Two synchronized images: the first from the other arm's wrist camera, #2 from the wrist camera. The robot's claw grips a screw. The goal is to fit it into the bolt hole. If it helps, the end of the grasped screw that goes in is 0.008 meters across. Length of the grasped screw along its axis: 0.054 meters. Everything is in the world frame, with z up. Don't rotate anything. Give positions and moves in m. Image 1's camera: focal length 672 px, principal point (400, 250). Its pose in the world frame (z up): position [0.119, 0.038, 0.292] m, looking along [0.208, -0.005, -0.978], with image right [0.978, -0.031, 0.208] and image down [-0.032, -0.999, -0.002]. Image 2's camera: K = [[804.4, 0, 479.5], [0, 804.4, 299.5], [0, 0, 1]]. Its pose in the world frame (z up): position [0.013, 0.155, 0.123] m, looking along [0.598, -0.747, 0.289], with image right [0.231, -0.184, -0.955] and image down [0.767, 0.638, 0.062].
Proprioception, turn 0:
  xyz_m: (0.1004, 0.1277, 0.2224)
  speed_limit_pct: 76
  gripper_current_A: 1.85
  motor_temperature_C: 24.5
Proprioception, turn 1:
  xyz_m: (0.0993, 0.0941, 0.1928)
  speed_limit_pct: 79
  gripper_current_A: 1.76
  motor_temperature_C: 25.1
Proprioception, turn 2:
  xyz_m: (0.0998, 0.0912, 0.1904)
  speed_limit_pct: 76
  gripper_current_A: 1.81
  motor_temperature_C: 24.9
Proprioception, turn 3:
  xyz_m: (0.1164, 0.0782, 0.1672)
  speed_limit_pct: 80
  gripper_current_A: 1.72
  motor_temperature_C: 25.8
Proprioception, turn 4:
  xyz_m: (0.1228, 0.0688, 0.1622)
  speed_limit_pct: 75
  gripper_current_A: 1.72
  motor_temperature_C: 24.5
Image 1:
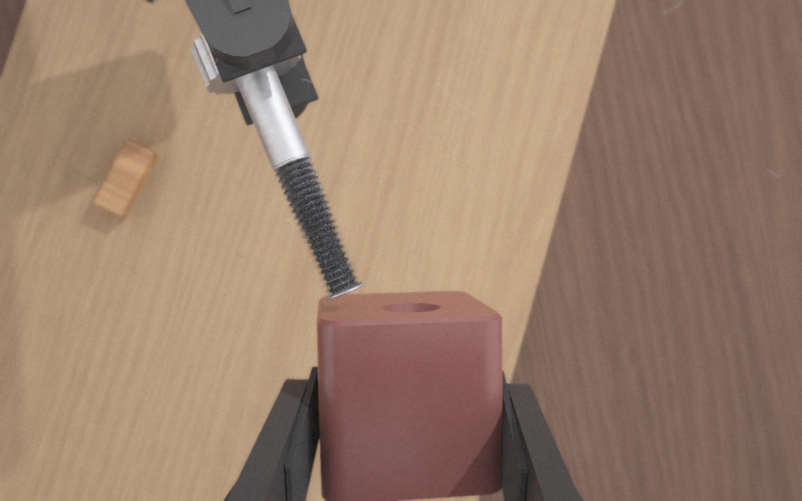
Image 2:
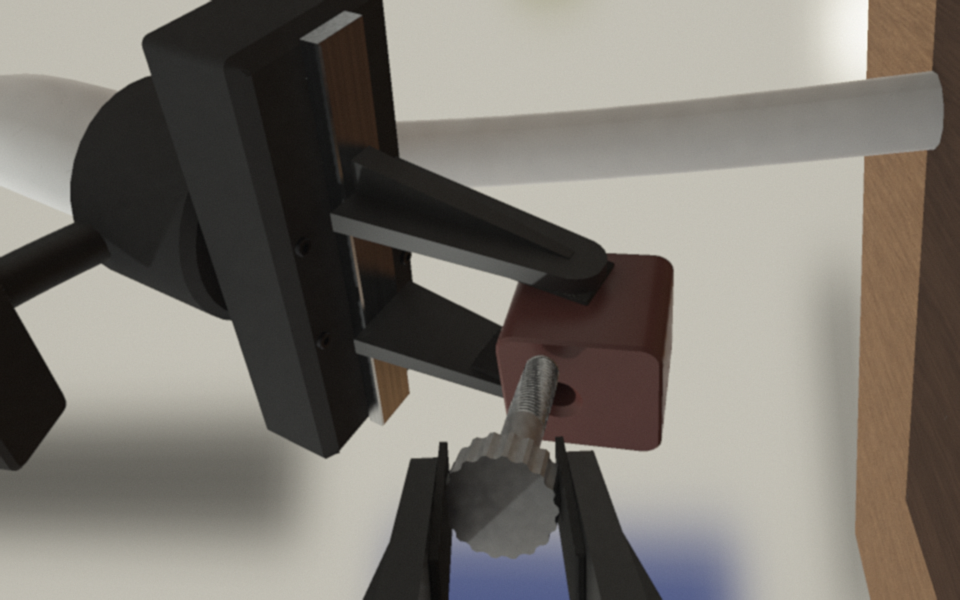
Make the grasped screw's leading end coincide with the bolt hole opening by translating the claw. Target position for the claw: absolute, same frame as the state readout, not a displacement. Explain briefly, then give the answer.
Now at (0.1228, 0.0688, 0.1622)
Move by (0.0129, -0.0035, -0.0007)
x: 0.1228 + 0.0129 = 0.1357
y: 0.0688 - 0.0035 = 0.0653
z: 0.1622 - 0.0007 = 0.1615
Final answer: (0.1357, 0.0653, 0.1615)
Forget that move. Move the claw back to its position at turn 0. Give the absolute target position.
(0.1004, 0.1277, 0.2224)
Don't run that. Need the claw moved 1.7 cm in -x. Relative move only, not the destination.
(-0.0170, 0.0000, 0.0000)
